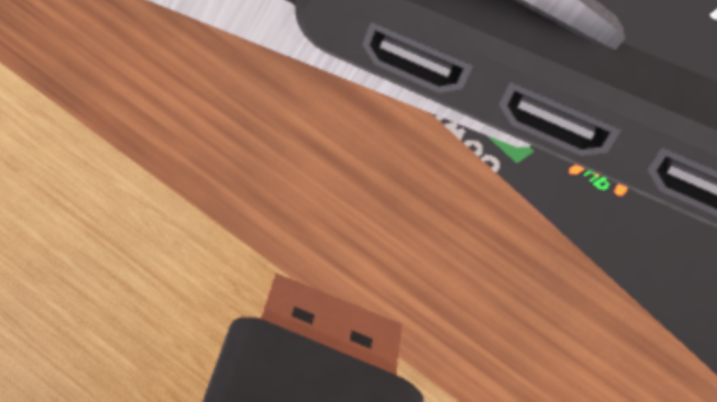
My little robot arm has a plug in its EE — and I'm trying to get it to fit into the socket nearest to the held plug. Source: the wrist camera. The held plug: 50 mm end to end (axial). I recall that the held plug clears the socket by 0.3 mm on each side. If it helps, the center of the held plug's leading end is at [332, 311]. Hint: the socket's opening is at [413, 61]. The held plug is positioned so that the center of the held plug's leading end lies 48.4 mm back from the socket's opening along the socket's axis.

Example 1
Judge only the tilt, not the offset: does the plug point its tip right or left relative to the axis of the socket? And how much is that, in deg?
7° left

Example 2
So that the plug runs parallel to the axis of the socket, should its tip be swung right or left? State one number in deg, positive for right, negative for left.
7

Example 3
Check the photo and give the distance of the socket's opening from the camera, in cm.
13.3 cm

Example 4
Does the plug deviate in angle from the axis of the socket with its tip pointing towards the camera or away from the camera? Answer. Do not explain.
away

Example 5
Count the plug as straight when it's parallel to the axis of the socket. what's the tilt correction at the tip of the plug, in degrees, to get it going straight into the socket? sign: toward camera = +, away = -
+7°

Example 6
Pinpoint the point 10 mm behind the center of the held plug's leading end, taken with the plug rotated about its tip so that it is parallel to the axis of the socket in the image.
[300, 392]

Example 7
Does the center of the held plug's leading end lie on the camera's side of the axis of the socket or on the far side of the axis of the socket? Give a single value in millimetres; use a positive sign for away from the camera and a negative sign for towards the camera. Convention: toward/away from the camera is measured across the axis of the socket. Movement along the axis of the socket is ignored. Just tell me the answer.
0

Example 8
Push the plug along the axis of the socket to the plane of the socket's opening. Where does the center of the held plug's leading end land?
[428, 69]

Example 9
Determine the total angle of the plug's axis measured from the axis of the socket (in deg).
10
